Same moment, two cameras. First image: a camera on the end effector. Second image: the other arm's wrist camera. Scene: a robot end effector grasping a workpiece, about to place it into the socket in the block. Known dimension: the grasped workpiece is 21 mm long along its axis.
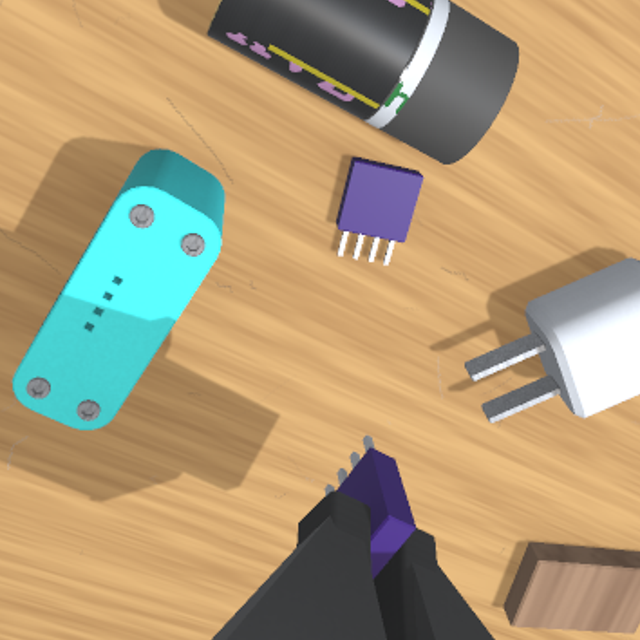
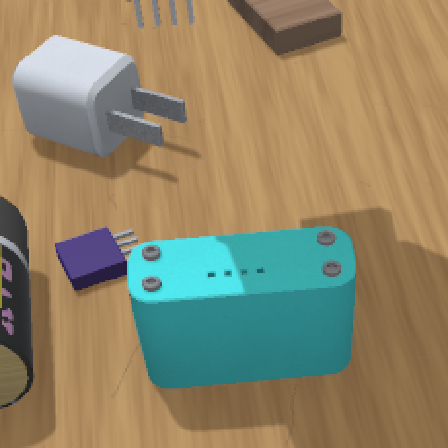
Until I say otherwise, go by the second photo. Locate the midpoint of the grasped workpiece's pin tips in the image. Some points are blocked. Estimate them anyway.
(166, 24)

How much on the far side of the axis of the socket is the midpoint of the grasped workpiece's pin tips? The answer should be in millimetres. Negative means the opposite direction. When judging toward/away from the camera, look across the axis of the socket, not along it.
41.7

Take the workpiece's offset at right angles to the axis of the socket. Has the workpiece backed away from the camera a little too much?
Yes

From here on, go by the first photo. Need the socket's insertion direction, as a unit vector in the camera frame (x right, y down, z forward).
[-0.15, -0.41, 0.90]

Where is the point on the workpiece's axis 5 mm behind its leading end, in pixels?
(352, 483)

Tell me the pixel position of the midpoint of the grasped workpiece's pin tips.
(348, 463)

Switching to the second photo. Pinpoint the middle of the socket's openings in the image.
(236, 271)

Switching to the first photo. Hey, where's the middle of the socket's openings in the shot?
(102, 304)

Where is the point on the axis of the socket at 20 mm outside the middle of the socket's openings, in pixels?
(80, 358)

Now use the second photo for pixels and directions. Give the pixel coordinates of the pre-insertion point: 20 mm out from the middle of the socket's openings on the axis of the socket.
(228, 192)

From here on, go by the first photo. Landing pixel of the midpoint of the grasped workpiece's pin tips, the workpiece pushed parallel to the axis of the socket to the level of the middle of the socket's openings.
(327, 365)

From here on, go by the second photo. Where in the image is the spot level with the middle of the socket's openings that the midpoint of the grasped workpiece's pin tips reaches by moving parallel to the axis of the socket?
(184, 157)

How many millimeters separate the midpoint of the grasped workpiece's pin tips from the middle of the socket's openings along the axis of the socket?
31.1 mm

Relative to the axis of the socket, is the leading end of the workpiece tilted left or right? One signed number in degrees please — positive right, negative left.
0
